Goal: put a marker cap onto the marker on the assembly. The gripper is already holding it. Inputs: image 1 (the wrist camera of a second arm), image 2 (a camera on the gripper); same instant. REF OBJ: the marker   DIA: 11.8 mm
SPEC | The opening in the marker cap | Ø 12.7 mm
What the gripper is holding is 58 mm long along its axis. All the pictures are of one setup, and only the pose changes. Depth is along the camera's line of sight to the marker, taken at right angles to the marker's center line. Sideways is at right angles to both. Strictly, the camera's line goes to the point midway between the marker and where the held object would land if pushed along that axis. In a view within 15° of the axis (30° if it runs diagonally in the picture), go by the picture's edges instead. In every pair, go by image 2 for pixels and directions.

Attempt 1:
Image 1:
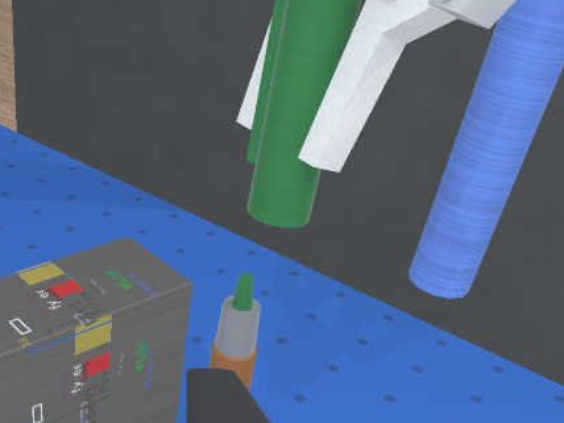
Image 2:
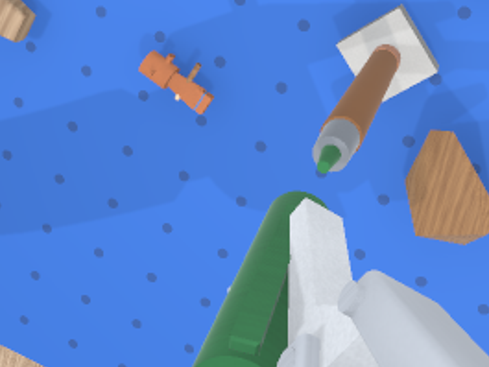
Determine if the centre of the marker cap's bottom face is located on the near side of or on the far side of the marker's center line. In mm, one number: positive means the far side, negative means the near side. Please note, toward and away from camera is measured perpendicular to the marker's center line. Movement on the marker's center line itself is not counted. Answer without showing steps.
+5.4
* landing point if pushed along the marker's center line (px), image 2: [319, 185]
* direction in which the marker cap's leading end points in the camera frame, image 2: [0.13, -0.26, 0.96]

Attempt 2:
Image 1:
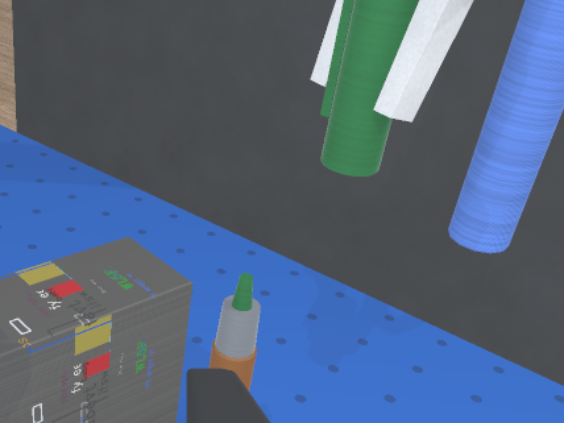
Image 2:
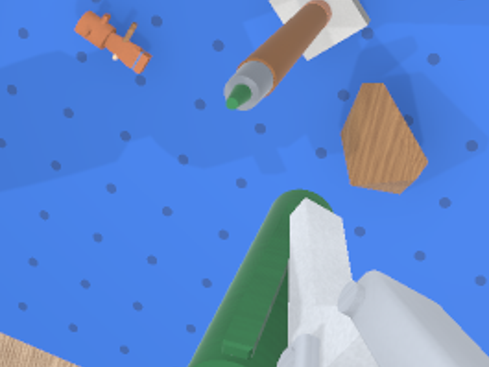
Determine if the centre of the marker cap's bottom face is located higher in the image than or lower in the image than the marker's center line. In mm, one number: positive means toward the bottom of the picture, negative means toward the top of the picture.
+18.3
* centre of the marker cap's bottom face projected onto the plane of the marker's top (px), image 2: [322, 170]
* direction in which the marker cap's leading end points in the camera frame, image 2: [0.16, -0.28, 0.95]

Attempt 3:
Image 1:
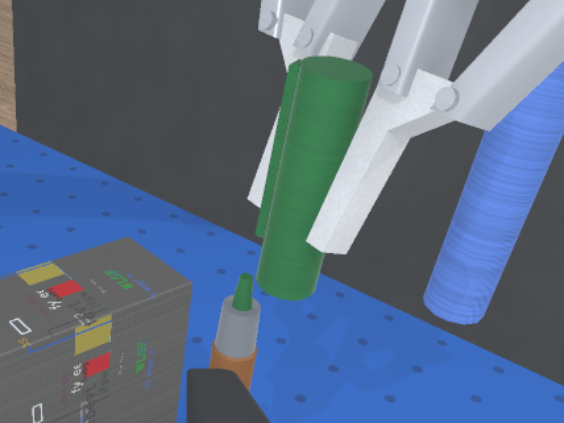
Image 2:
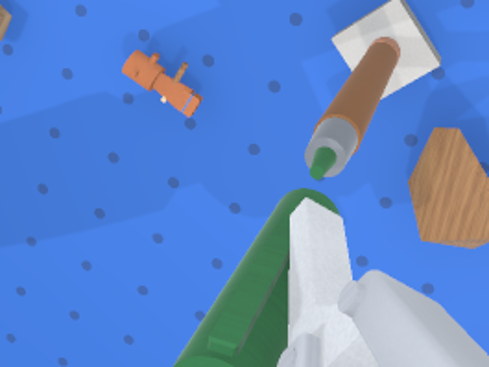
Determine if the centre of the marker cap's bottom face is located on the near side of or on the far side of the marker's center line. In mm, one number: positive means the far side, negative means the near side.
+10.6
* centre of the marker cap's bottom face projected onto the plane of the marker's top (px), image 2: [310, 214]
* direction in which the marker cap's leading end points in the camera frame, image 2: [0.23, -0.27, 0.93]

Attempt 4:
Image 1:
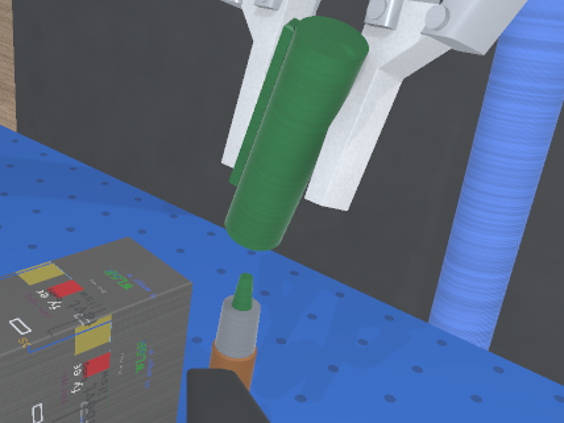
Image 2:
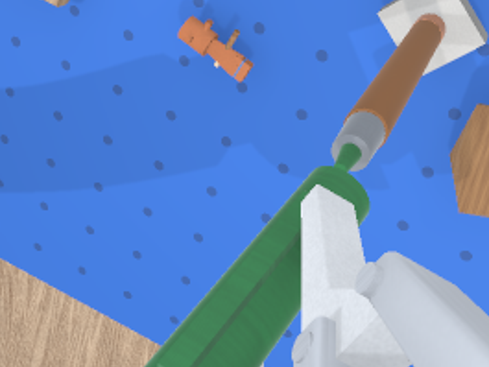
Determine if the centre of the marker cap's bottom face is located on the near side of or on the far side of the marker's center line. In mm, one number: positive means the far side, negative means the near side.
-2.7
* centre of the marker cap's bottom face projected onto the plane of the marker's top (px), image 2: [354, 168]
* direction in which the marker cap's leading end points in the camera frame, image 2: [0.50, -0.49, 0.71]

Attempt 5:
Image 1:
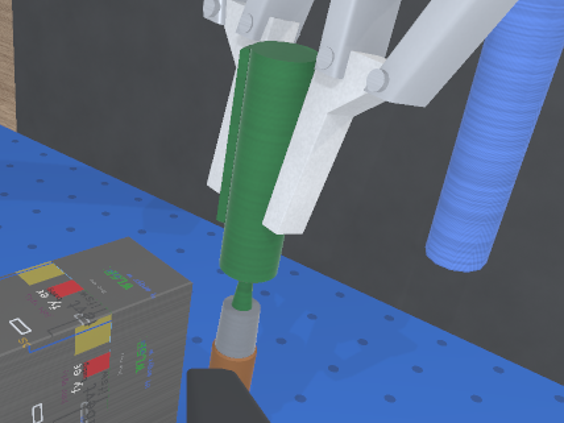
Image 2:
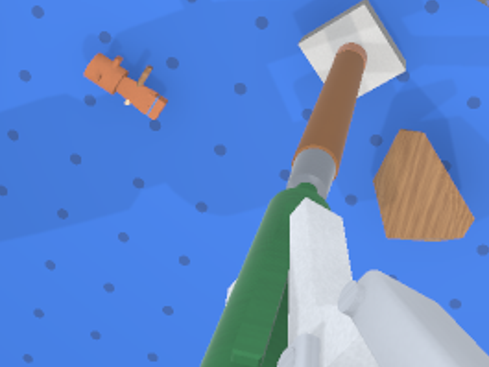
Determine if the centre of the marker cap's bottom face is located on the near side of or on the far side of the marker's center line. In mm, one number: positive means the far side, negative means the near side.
-0.1
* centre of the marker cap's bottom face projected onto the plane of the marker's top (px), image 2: [301, 211]
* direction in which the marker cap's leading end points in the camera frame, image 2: [0.13, -0.31, 0.94]

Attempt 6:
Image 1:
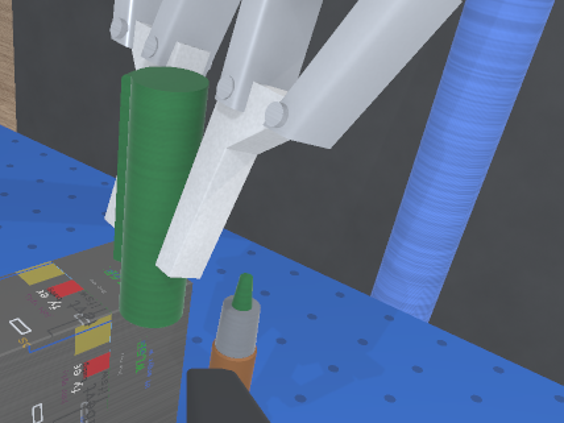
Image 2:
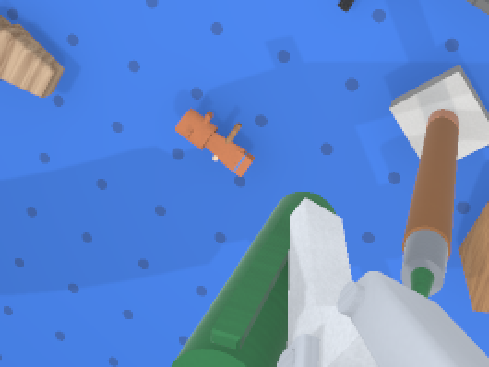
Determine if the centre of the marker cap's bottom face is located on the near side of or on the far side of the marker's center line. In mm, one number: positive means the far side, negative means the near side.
-10.0
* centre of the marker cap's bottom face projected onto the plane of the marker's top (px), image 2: [306, 220]
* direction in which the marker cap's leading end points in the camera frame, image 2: [0.21, -0.24, 0.95]
